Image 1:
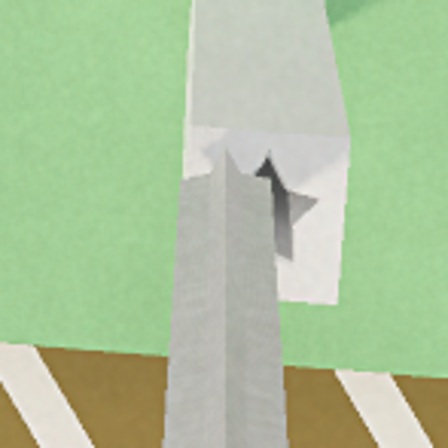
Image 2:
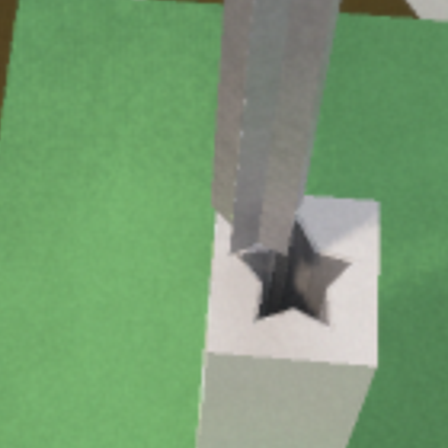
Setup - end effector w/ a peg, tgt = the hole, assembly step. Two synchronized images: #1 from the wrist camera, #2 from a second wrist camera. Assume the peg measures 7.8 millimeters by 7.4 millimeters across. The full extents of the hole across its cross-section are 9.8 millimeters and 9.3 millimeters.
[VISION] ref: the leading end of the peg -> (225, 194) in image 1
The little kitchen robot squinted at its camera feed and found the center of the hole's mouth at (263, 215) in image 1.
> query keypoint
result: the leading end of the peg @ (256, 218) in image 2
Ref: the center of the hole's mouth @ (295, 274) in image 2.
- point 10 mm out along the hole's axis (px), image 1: (267, 271)
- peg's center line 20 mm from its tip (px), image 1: (225, 315)
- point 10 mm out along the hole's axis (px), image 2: (304, 230)
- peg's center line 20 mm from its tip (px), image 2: (270, 115)
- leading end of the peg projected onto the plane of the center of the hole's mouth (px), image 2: (254, 235)
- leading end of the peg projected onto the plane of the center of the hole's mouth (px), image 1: (225, 174)
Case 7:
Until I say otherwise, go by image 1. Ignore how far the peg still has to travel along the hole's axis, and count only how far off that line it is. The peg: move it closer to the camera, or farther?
Farther
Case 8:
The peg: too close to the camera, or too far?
Too close
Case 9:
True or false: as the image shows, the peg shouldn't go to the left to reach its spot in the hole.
True
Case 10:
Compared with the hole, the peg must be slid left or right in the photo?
Right
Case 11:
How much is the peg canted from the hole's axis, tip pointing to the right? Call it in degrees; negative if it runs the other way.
0.3
